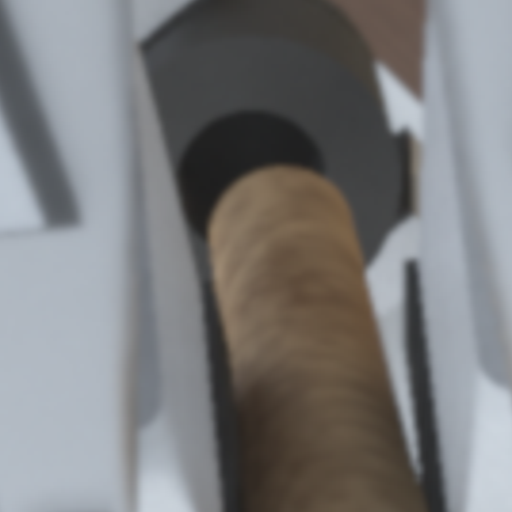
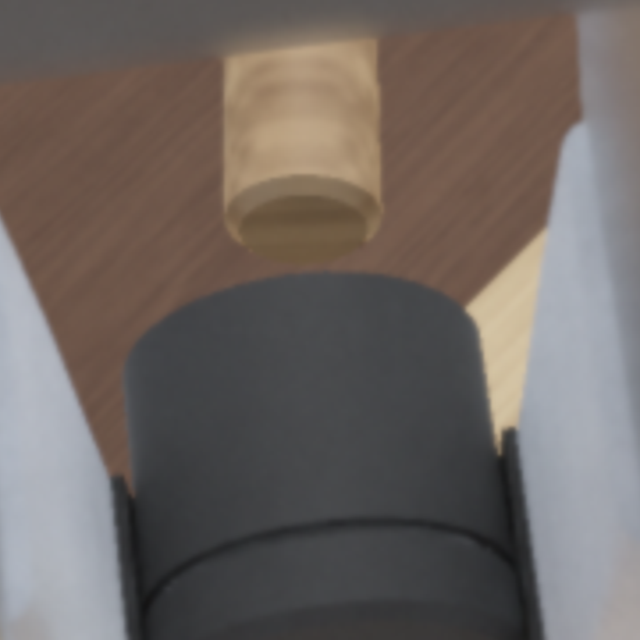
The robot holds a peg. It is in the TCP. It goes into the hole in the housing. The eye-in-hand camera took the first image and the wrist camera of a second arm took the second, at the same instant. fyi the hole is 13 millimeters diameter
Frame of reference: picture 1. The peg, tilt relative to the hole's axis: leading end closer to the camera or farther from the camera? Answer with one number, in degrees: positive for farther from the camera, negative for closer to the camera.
-5
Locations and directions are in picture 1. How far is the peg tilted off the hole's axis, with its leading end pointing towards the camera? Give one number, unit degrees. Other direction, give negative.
5
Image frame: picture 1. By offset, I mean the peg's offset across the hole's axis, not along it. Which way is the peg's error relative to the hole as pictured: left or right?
Right
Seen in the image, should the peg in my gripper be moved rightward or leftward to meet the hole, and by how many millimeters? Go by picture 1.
Leftward, 2.1 mm
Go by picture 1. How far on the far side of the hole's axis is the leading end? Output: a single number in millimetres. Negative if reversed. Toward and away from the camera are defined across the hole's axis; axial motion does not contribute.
0.0
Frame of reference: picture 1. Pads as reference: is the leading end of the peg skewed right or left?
left
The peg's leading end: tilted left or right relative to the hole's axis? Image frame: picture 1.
left
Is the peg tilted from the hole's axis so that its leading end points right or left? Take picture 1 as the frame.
left
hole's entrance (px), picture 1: (252, 184)
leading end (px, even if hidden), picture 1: (280, 229)
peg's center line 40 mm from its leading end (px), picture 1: (327, 475)
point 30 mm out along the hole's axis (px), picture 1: (258, 312)
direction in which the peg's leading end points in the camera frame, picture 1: [-0.08, -0.55, 0.83]
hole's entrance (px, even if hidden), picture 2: (302, 368)
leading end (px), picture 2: (303, 230)
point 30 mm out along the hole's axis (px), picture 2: (259, 8)
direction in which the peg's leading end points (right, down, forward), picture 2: [0.02, 0.96, -0.27]
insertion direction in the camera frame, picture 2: [0.11, 0.95, -0.28]
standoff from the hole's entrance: 12.0 mm
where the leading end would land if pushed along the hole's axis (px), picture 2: (321, 377)
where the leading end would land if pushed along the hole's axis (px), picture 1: (277, 182)
